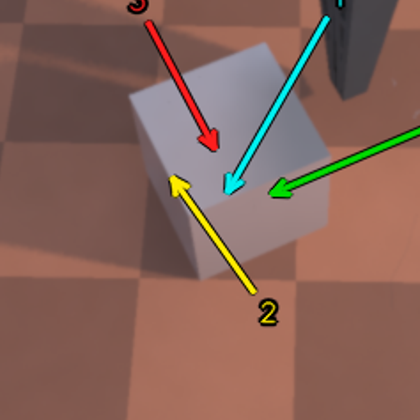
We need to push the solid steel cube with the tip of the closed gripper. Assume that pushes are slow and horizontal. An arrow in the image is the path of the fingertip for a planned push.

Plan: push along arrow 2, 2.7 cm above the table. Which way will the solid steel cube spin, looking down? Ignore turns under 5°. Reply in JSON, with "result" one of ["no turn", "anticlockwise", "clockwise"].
{"result": "clockwise"}
